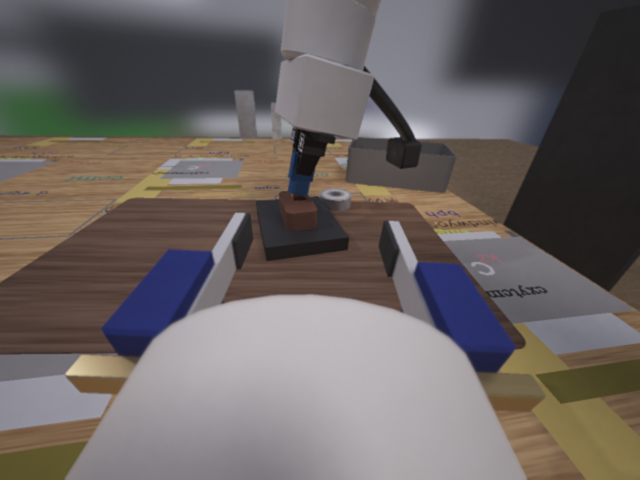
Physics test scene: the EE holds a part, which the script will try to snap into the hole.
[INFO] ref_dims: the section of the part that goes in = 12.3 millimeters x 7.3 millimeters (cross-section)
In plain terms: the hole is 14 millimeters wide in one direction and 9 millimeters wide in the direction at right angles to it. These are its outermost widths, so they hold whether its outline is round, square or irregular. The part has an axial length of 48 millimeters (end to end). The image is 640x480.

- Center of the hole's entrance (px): (299, 198)
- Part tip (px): (297, 197)
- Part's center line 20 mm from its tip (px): (300, 180)
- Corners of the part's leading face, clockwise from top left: (291, 195), (300, 196), (302, 198), (293, 198)
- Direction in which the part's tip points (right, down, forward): [-0.22, 0.86, 0.47]
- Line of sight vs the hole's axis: 67 deg
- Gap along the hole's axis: 1.3 mm
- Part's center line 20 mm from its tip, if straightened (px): (296, 179)
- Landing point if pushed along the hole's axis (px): (297, 198)
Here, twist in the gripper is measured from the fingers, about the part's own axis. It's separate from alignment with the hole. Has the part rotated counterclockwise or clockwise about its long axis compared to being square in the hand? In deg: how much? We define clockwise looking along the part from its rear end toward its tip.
Can't tell exactly from this view: probably between 21 deg clockwise and 22 deg counterclockwise. A closer look or another angle would help.
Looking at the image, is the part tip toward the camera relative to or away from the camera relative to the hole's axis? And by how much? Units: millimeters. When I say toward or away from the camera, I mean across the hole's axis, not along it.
Can't tell exactly from this view: somewhere between 2.0 mm toward and 10.0 mm away. A closer look or another angle would help.
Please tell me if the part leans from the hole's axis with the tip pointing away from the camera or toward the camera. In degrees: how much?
Toward, 2 deg
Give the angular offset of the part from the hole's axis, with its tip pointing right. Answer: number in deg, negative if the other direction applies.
-11
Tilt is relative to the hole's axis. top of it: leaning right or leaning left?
right
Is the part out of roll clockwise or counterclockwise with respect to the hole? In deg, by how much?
Hard to tell from this view: somewhere between 32 deg clockwise and 11 deg counterclockwise. I'd look again from closer, or from another side.
